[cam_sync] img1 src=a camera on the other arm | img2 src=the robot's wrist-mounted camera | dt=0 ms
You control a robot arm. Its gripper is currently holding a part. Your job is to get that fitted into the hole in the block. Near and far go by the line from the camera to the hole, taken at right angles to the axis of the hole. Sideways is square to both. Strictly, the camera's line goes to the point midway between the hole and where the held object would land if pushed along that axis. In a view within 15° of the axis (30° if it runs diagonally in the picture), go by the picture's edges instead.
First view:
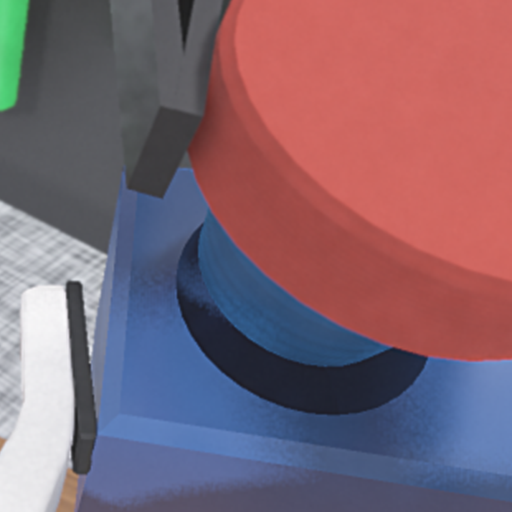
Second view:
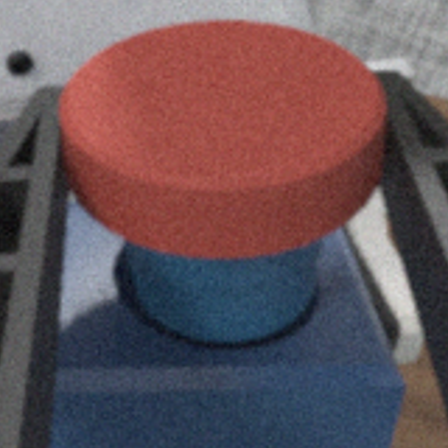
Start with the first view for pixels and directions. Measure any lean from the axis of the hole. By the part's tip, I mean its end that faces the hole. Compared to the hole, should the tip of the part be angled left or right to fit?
Right.
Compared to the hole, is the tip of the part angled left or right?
Left.
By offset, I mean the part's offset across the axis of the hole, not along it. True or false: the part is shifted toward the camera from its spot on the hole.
False
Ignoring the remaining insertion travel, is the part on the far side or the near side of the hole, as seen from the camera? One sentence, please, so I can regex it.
It is on the far side.
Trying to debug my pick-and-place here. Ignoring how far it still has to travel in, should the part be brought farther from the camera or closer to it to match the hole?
Closer
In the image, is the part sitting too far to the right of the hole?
No
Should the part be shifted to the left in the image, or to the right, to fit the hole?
It should be shifted to the right.
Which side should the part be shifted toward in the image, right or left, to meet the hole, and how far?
Right, 1.7 mm
